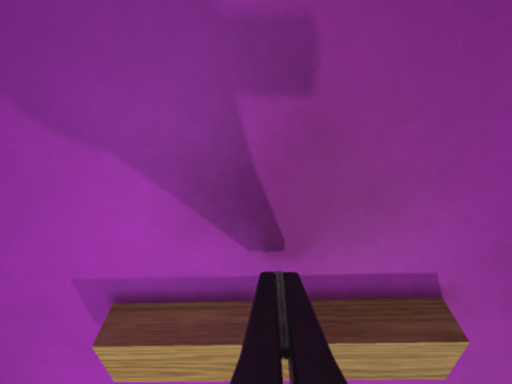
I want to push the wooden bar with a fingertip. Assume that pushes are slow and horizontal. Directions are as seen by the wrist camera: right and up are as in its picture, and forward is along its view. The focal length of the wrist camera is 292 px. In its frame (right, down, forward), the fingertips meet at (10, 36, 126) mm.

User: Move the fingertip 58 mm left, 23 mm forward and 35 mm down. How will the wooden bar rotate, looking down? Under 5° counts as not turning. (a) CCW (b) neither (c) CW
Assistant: a
